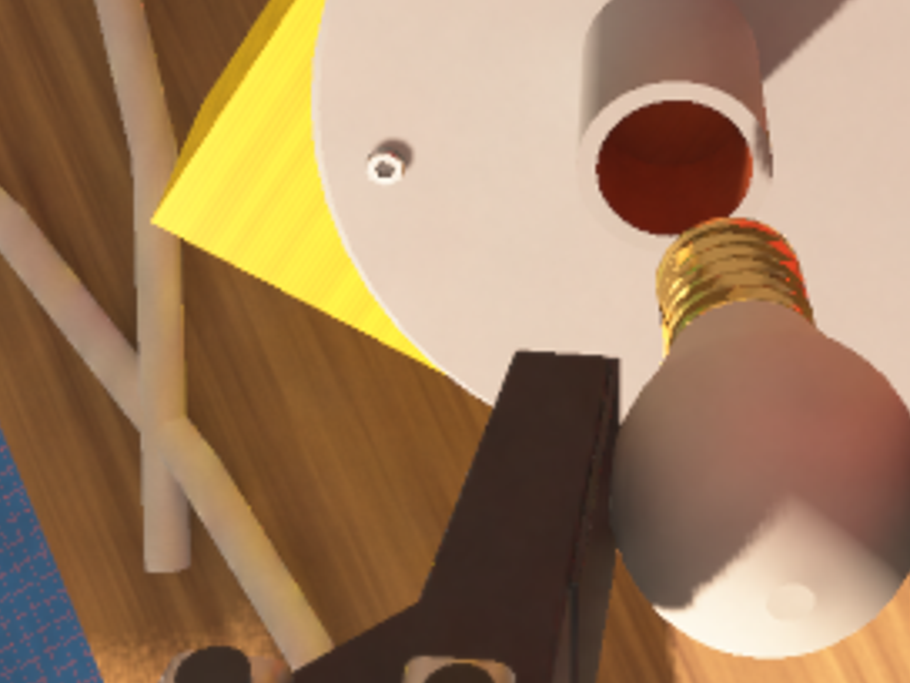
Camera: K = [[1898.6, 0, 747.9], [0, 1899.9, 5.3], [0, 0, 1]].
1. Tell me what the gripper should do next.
Tilt the held part's tail end 3° left, pivoting on its leading end. Move the held part 4.4 mm left and 6.6 mm to the near side. Then slide it straight in.
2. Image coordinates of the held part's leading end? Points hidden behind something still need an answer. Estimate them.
x=728, y=275
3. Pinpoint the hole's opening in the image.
x=674, y=169
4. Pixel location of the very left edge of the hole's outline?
x=596, y=175
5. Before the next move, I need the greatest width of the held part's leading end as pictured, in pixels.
143
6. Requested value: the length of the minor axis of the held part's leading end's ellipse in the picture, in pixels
118
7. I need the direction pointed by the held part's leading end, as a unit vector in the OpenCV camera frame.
[-0.12, -0.44, 0.89]
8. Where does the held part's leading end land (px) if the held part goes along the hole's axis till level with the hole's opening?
x=723, y=225
